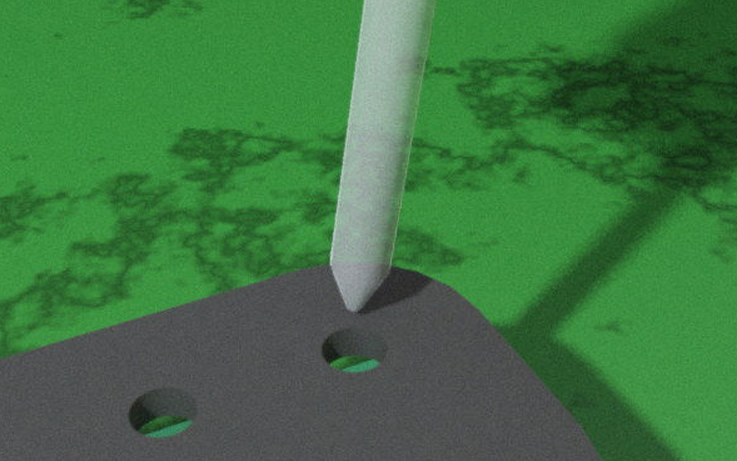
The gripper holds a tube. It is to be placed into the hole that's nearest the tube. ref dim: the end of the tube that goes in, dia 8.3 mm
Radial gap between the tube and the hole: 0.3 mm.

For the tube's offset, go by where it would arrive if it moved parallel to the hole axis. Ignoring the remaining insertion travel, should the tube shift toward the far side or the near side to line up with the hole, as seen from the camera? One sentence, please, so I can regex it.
It should shift toward the near side.
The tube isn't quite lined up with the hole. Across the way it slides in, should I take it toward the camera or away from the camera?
toward
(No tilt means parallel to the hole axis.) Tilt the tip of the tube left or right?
Right
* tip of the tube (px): (353, 306)
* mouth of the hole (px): (354, 349)
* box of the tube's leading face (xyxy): [346, 301, 361, 311]
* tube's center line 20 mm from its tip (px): (371, 188)
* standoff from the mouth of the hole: 2.2 mm
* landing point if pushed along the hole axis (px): (354, 318)
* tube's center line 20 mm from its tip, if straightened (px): (350, 187)
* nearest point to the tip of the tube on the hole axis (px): (353, 336)
